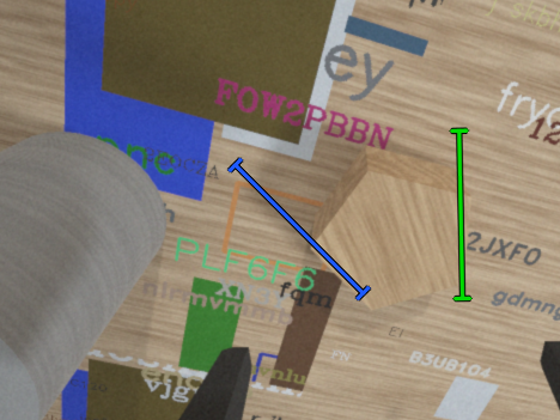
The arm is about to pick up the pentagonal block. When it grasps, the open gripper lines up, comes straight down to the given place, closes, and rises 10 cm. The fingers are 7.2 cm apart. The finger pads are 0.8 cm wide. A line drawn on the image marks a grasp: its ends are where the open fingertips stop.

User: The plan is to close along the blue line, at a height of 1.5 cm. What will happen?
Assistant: A finger hits the pentagonal block on the way in.
